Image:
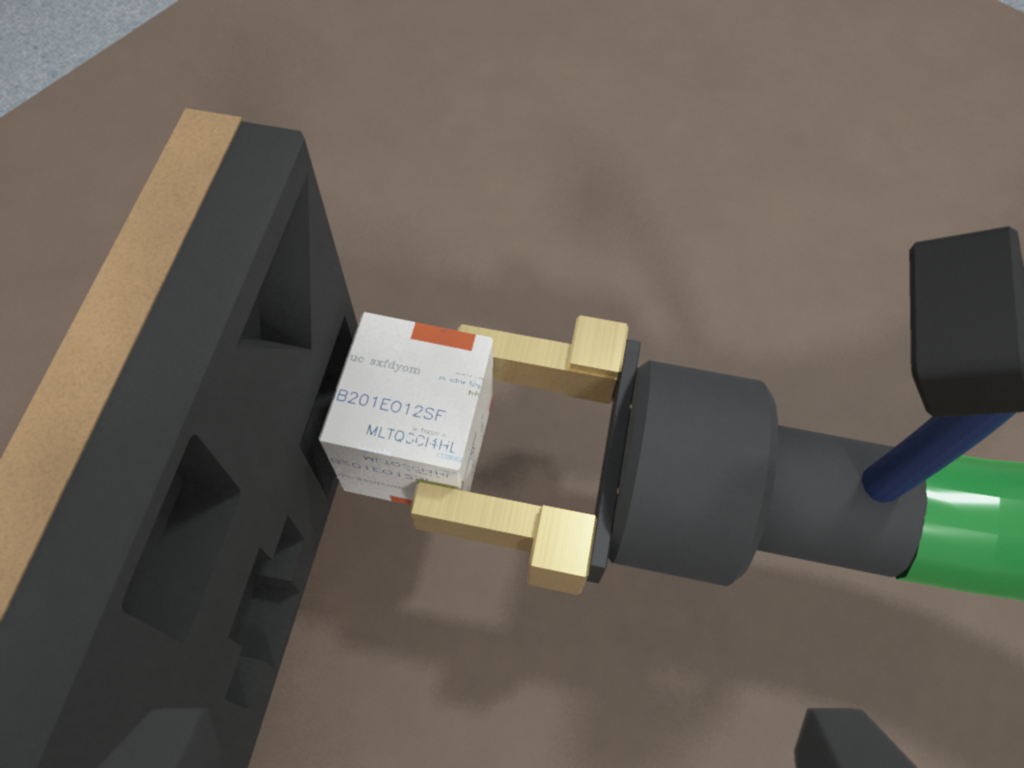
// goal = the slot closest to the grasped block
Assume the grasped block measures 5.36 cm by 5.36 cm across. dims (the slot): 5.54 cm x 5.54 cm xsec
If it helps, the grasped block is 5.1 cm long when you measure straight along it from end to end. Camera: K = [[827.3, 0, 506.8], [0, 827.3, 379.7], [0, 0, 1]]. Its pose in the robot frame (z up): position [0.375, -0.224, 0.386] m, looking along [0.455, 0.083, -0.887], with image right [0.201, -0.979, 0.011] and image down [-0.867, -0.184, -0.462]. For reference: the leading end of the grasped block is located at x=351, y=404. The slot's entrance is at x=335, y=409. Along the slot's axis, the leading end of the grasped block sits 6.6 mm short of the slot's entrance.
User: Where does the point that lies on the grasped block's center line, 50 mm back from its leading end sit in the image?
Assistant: x=475, y=430
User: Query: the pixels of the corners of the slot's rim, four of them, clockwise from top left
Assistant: x=344, y=314, x=365, y=381, x=327, y=498, x=298, y=445
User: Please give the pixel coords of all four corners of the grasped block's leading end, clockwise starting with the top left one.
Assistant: x=361, y=314, x=378, y=376, x=342, y=487, x=318, y=438
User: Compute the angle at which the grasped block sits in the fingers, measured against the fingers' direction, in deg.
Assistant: 1 degree
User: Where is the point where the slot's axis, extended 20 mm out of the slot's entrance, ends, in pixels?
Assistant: x=384, y=419
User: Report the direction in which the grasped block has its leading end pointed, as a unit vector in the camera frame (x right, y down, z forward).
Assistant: [-0.98, -0.20, 0.08]
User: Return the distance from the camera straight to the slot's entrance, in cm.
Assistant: 33.5 cm
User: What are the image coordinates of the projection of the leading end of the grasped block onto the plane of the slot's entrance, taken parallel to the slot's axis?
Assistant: x=335, y=401
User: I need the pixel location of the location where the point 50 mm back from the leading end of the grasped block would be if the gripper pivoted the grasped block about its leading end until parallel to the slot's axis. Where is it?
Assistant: x=476, y=428
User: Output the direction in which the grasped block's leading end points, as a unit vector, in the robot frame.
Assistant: [0.01, 1.00, 0.01]
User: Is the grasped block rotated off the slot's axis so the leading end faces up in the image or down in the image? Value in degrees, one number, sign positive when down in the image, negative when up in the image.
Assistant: -1
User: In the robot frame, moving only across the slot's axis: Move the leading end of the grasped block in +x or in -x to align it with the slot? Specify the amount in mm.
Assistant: -x, 2.0 mm
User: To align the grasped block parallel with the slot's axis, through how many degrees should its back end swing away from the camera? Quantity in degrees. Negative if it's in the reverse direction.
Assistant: 0
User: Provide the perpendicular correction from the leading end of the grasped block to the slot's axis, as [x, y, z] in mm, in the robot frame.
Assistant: [-2.0, 0.0, -3.8]
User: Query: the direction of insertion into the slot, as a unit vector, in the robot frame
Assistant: [0.00, 1.00, 0.00]
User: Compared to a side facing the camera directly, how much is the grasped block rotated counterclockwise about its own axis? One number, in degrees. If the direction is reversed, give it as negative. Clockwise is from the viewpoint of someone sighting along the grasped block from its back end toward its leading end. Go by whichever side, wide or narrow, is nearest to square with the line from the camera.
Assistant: -22
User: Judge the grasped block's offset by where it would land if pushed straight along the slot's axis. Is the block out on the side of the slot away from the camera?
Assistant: No
